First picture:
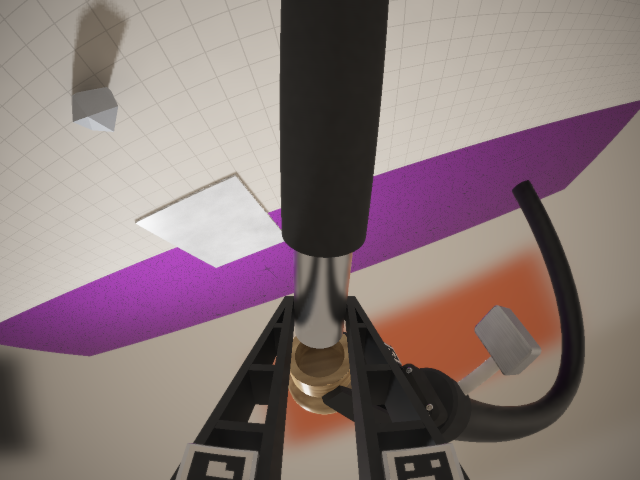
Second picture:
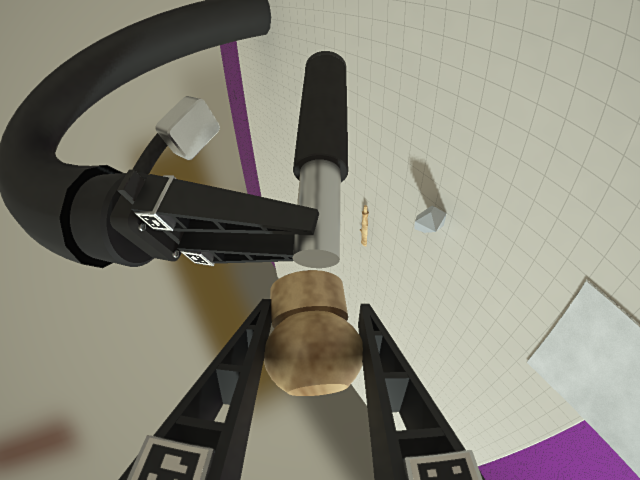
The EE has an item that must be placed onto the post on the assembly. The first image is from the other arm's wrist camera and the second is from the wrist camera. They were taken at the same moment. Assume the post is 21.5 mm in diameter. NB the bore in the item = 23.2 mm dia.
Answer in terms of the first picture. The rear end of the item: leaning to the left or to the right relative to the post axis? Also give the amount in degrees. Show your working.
Leading end at (319, 354)
30 mm back along its center line: (324, 378)
If it were straight, that would be at (317, 387)
The difference has a component of 6.3 px to the right
At about 1.86 px/mm, that's 6.3 / 1.86 = 3.4 mm
Its rear end leans asin(3.4 / 30) = 7° that way, so its leading end points to the left
So: 7° right
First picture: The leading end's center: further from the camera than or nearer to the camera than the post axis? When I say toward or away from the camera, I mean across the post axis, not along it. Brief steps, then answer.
The first picture: leading end at (319, 354), post at (319, 329)
The second picture: leading end at (306, 288), post at (316, 259)
Let g be the gap along the axis, d the offset away from the first picture's camera, and s the offset to the right in the first picture
s ≈ 0.9 mm
In the first picture it looks 11.9 mm out along the axis: 0.66 g - 0.75 d = 11.9
In the second picture it looks -3.5 mm across the axis (right is positive): 0.95 d - 0.32 s = -3.5
Solving: g = 14.2 mm, d = -3.4 mm
So: nearer
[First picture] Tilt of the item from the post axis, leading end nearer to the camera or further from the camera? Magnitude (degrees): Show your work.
Leading end at (319, 354)
30 mm back along its center line: (324, 378)
If it were straight, that would be at (317, 387)
The difference has a component of 8.8 px further from the camera
At about 1.53 px/mm, that's 8.8 / 1.53 = 5.8 mm
Its rear end leans asin(5.8 / 30) = 11° that way, so its leading end points nearer to the camera
So: 11° nearer
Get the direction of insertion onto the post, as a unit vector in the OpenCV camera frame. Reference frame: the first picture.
[0.04, -0.84, -0.55]
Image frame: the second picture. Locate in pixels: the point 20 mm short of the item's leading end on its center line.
(311, 331)
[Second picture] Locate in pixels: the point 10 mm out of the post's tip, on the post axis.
(315, 280)
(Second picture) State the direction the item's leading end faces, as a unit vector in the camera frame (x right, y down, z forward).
[-0.11, -0.80, 0.59]
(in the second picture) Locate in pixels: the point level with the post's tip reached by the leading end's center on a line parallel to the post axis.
(308, 259)
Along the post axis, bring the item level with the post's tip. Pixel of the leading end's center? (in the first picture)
(320, 335)
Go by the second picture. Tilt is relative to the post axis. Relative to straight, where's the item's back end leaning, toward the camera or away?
It's leaning toward the camera.
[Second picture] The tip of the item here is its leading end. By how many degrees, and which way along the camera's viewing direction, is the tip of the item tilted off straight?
10° away from the camera
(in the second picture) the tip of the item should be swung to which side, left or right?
right
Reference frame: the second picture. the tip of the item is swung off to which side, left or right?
left
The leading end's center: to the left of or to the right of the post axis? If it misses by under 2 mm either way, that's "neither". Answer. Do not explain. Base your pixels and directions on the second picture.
left
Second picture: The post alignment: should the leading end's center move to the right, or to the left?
right
